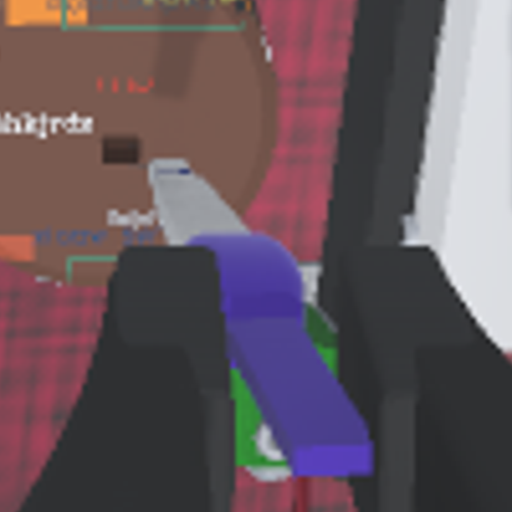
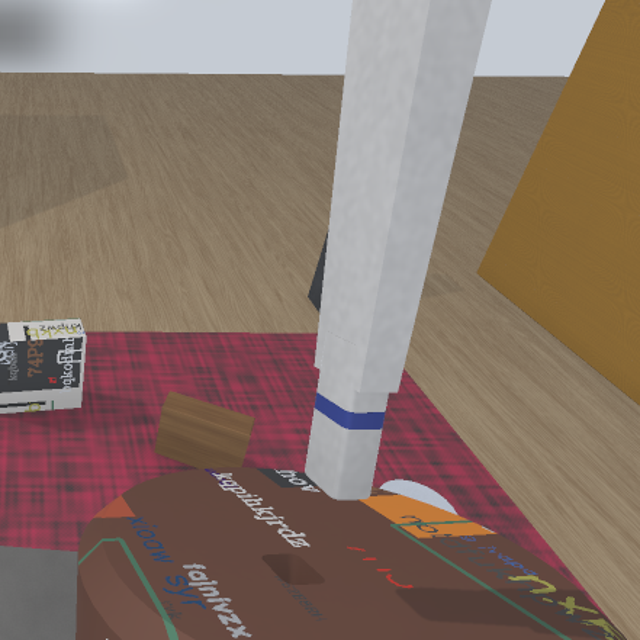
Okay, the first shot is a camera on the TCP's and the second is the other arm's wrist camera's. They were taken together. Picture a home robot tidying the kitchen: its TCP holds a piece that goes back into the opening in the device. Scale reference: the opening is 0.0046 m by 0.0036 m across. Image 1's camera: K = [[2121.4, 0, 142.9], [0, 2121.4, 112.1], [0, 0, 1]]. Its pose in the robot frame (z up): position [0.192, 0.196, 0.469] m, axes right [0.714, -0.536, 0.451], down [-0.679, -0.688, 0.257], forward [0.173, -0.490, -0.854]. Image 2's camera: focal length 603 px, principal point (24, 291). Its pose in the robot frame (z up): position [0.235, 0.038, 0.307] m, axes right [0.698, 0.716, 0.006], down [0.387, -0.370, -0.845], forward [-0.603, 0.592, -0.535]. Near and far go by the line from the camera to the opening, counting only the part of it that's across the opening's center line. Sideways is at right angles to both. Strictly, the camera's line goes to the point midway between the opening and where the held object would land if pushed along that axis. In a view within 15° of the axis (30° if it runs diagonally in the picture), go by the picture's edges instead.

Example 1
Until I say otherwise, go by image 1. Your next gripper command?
Tilt the piece's back end 7° to the left, pivoting on its tip. Move the piece 5.2 mm to the left. Then guide it straight in.
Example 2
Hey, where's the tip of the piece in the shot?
(167, 172)
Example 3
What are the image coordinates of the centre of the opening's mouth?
(121, 149)
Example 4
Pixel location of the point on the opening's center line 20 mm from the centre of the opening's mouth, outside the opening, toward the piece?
(119, 194)
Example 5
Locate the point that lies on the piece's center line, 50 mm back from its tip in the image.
(246, 307)
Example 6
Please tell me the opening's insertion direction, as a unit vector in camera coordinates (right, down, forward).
[0.00, -0.22, 0.98]
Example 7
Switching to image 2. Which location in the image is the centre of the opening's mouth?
(292, 568)
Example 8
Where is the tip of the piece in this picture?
(335, 485)
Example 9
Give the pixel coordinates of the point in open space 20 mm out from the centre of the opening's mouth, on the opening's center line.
(306, 332)
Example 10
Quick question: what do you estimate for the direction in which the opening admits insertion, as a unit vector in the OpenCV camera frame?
[-0.02, 1.00, 0.09]
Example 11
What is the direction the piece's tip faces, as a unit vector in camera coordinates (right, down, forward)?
[-0.04, 0.98, 0.22]
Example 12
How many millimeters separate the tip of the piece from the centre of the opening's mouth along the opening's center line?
9.4 mm
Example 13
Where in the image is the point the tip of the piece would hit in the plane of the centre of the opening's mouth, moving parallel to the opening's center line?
(327, 606)
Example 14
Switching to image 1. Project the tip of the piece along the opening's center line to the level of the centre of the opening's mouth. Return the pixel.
(166, 151)
